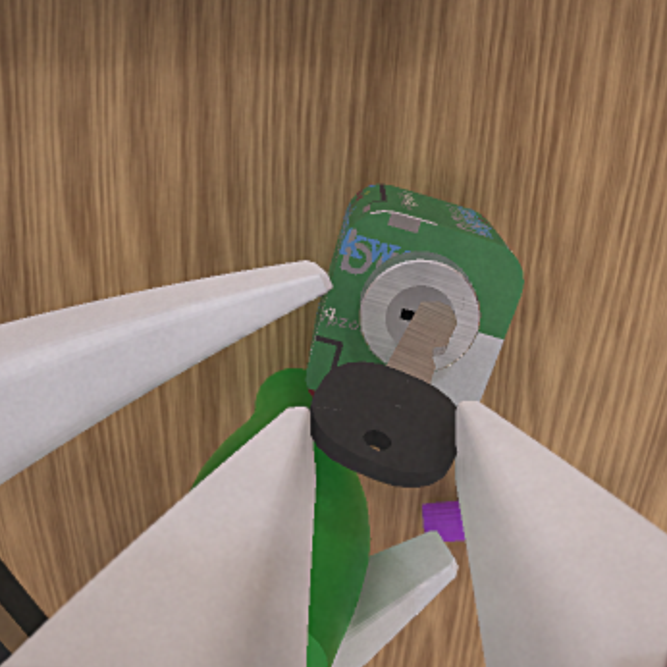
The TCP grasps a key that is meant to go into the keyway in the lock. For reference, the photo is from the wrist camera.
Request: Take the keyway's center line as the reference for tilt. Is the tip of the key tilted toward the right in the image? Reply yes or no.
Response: yes
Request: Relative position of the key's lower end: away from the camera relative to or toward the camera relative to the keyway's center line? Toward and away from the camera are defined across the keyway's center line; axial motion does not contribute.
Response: toward
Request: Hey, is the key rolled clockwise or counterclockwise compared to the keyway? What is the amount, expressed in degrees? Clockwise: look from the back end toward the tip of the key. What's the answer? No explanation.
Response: clockwise, 1.9°
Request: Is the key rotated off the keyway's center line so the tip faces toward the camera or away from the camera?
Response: toward
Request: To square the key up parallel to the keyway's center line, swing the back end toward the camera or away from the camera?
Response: toward
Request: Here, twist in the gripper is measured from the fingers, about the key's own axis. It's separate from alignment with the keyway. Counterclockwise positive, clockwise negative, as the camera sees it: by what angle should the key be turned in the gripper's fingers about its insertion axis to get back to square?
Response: 18.5°
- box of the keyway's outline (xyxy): [399, 308, 441, 329]
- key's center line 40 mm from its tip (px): (384, 427)
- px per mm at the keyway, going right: 5.0
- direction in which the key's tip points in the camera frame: [0.24, -0.64, 0.73]
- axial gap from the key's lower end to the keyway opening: 6.4 mm
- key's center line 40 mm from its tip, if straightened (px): (469, 397)
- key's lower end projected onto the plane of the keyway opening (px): (439, 297)
